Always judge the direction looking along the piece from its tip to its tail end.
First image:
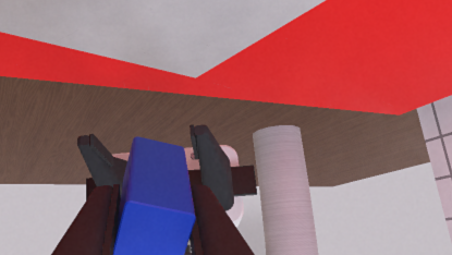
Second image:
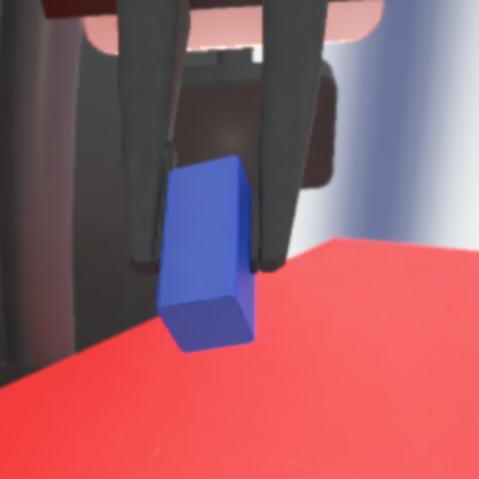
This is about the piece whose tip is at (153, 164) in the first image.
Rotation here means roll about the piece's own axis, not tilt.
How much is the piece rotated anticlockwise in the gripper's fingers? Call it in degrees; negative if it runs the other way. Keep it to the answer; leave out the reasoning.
14

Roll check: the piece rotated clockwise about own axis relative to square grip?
no
